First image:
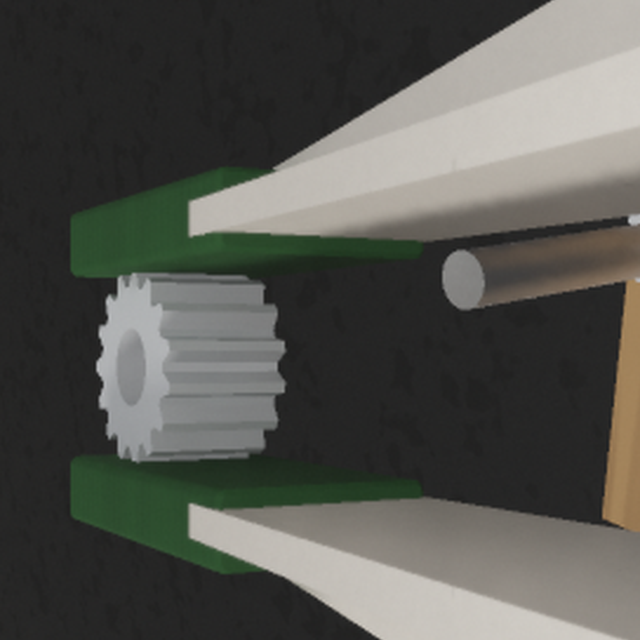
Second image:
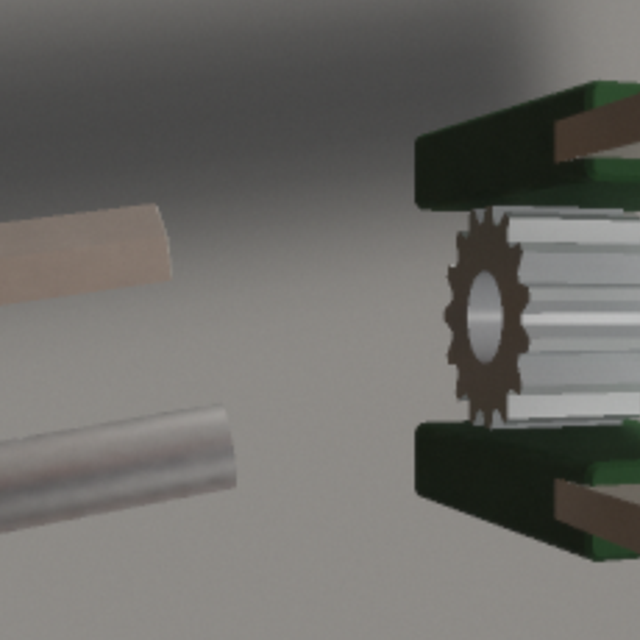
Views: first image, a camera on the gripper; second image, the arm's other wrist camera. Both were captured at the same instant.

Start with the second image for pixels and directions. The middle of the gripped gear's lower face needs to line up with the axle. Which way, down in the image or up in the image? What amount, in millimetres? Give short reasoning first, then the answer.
Leading end at x=484, y=317, axle at x=228, y=445
Gap along the axis ≈ 27.4 mm
Pushed straight on, it lands at x=203, y=363
Its miss has a component of 84.7 px up in the image
Scale that way ≈ 11.22 px/mm
Offset = 84.7 / 11.22 = 7.5 mm
=> Down, 7.5 mm
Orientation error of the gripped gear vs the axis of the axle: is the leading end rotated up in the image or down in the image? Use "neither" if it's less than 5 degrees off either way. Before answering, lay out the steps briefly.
Leading end at x=484, y=317
10 mm back along its center line: x=575, y=316
If it were straight, that would be at x=578, y=301
The difference has a component of 14.2 px down in the image
At about 9.86 px/mm, that's 14.2 / 9.86 = 1.4 mm
Its tail end leans asin(1.4 / 10) = 8° that way, so its leading end points up in the image
=> Up
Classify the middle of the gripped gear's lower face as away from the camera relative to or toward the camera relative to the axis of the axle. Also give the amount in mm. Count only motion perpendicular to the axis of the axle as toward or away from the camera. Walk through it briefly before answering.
The second image: leading end at x=484, y=317, axle at x=228, y=445
The first image: leading end at x=240, y=366, axle at x=462, y=280
Let g be the gap along the axis, d the offset away from the second image's camera, and s the offset downward in the second image
s ≈ -7.5 mm
In the second image it looks 26.3 mm out along the axis: 1.0 g - 0.1 d = 26.3
In the first image it looks 27.7 mm out along the axis: 0.74 g + 0.67 d - 0.1 s = 27.7
Solving: g = 27.3 mm, d = 10.1 mm
=> Away, 10.1 mm
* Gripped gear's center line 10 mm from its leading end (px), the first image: x=165, y=366
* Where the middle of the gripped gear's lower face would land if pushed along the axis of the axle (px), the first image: x=412, y=334
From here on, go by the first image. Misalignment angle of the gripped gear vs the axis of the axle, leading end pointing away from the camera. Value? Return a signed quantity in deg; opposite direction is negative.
-5
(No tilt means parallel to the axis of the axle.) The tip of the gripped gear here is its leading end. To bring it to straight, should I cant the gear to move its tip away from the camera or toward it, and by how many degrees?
Tip away from the camera, 5°
